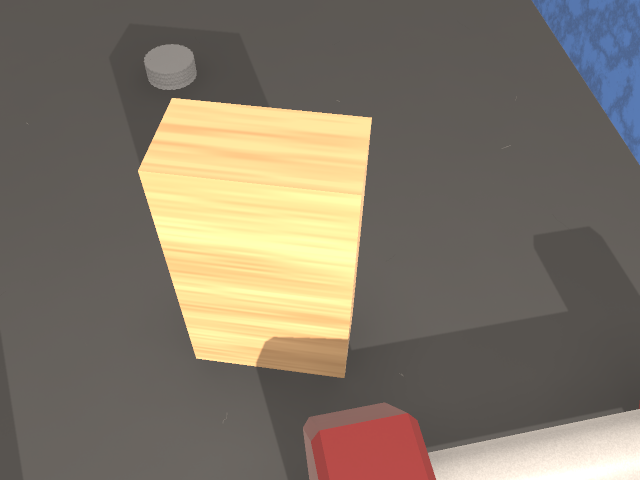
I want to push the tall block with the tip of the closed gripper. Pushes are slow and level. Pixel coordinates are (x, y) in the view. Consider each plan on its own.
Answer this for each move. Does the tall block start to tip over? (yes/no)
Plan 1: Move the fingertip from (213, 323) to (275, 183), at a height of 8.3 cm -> yes
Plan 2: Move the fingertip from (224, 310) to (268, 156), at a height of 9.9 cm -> yes
